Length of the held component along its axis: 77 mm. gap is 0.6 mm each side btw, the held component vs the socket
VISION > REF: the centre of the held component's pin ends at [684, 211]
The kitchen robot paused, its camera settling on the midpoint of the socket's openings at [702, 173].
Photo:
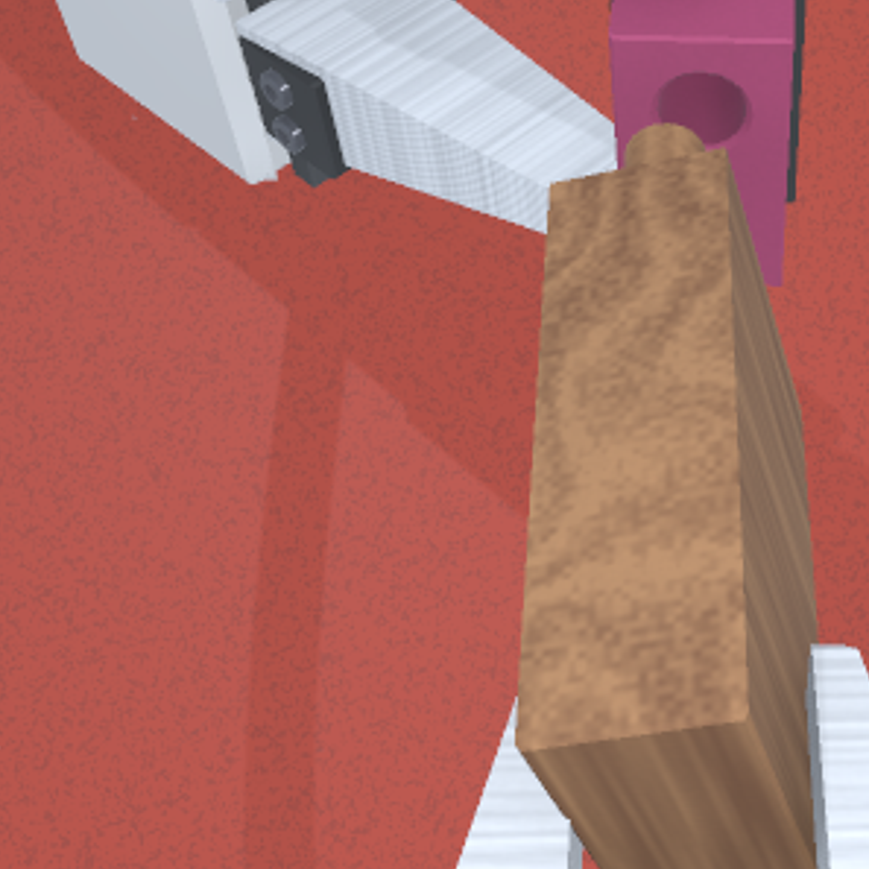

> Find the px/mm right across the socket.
8.9
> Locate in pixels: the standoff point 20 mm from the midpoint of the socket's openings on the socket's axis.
[693, 301]
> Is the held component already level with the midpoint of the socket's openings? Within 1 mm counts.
No
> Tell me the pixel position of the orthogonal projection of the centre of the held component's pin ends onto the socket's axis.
[699, 220]
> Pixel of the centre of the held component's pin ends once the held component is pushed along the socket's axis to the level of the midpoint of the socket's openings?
[688, 164]
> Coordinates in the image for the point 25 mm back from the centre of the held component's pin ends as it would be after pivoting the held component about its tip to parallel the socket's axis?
[672, 383]
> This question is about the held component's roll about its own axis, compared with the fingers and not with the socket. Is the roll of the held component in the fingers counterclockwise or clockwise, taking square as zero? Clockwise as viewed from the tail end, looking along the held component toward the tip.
Counterclockwise
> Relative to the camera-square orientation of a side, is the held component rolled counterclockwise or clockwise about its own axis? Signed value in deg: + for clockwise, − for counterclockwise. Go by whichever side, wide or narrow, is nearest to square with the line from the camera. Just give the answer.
-14
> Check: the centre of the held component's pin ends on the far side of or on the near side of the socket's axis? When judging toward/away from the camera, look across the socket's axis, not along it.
Near side
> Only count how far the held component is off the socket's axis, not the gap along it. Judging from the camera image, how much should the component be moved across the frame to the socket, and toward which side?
2 mm toward the right
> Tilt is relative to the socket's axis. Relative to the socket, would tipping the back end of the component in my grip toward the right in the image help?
No
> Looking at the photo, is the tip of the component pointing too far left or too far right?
It's pointing too far left.
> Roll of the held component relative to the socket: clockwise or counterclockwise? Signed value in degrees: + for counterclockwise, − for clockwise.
13
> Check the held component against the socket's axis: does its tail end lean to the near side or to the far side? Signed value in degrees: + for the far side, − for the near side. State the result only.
-2
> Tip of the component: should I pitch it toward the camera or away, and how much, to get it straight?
Toward, 2°
